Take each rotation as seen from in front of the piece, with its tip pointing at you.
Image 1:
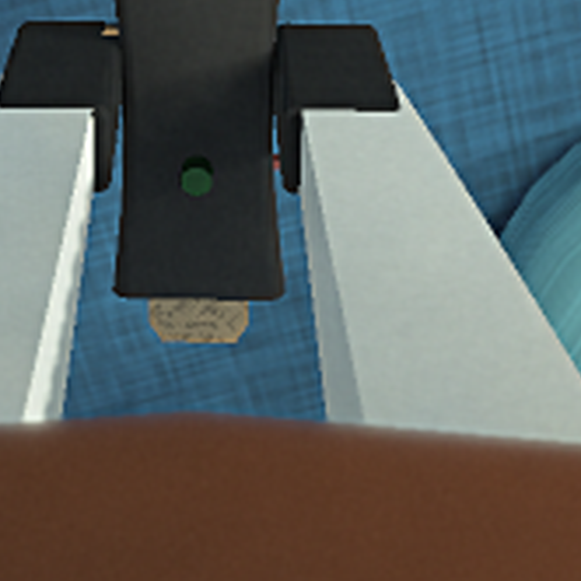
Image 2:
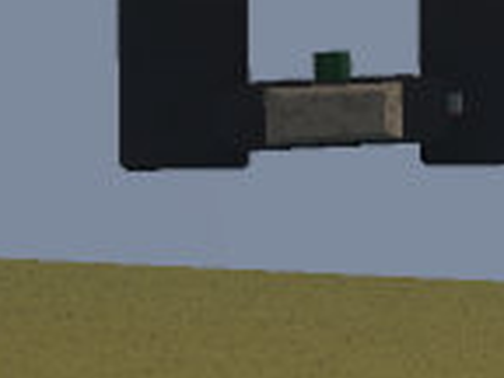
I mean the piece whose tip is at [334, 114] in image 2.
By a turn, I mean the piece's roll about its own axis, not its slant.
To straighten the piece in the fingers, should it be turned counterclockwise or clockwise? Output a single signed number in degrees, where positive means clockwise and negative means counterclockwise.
2
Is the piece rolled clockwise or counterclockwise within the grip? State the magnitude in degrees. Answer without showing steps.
Counterclockwise, 2°
